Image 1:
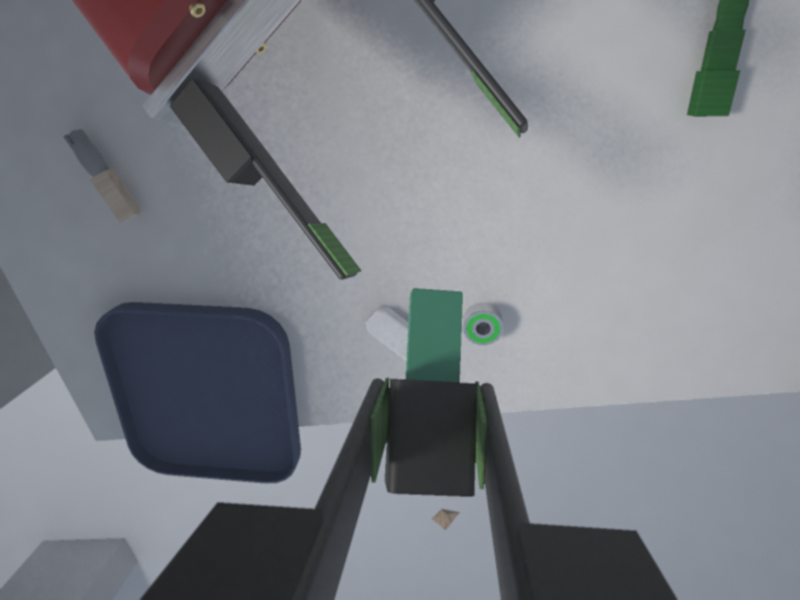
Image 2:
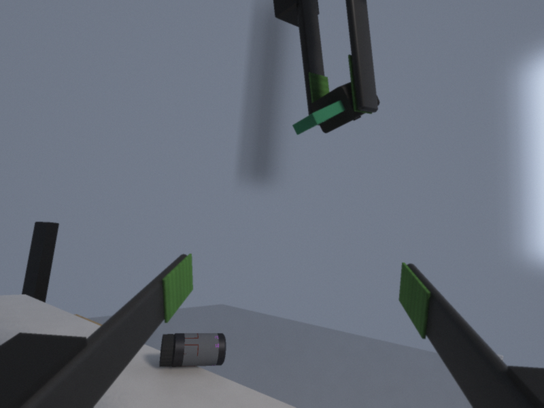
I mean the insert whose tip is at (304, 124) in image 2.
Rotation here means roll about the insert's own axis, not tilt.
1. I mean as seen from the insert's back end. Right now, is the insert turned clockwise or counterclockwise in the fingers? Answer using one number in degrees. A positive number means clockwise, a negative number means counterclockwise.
9.9

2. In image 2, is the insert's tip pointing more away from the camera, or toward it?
toward
